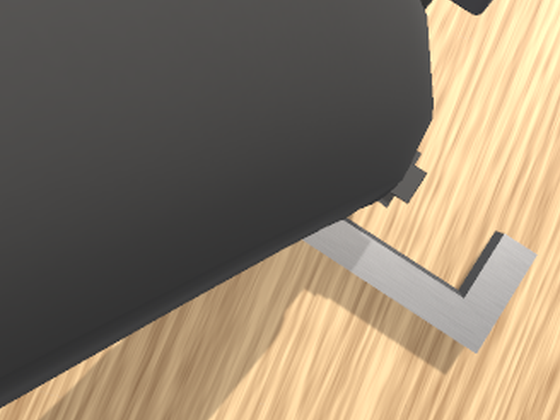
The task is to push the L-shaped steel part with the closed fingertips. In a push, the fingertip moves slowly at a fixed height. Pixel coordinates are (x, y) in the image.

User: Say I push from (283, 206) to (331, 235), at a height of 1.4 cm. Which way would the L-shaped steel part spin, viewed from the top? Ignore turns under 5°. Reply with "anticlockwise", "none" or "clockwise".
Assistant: none
